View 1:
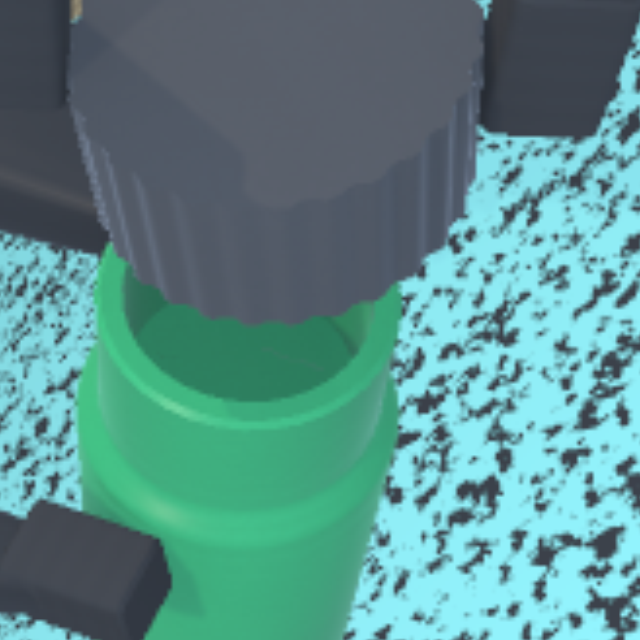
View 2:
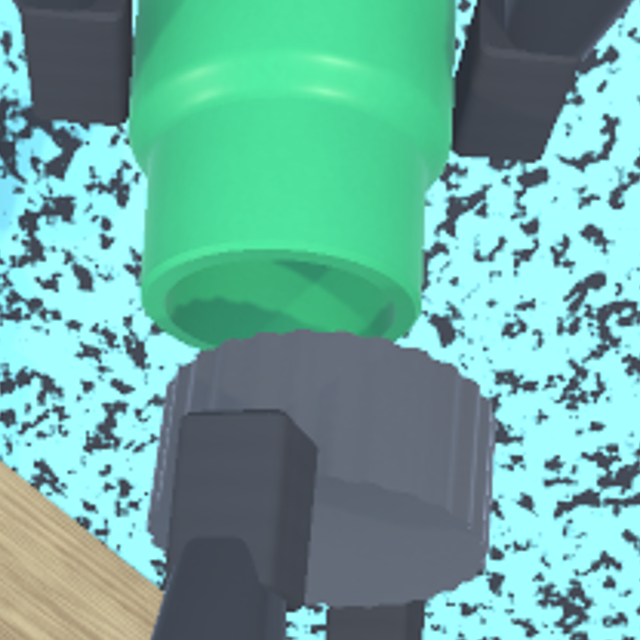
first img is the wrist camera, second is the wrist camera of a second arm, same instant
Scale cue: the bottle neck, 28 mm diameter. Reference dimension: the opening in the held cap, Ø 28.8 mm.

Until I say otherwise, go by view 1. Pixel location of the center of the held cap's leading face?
(283, 166)

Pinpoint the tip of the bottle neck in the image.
(248, 293)

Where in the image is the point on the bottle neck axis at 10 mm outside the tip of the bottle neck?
(256, 217)

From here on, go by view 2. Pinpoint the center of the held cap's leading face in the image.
(328, 419)

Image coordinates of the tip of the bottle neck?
(279, 312)

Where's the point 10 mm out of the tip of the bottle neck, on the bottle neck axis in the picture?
(274, 409)

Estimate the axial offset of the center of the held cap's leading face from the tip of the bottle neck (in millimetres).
10.6 mm

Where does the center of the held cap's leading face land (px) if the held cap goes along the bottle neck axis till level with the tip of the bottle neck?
(333, 316)

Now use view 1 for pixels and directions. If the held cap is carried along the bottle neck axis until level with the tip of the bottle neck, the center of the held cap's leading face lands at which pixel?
(273, 249)

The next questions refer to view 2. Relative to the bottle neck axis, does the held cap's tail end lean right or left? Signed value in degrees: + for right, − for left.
-3

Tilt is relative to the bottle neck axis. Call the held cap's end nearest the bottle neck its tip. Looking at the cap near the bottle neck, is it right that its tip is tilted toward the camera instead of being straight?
No

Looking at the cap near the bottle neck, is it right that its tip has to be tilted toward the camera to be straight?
Yes

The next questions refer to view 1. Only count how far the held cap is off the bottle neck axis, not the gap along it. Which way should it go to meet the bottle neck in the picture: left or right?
Left

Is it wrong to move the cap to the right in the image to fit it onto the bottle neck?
Yes

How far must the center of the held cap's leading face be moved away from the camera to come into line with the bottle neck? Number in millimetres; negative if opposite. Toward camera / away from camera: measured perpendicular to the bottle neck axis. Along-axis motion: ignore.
-5.1

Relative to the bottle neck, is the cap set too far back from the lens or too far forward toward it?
Too far back from the lens, 5.1 mm.
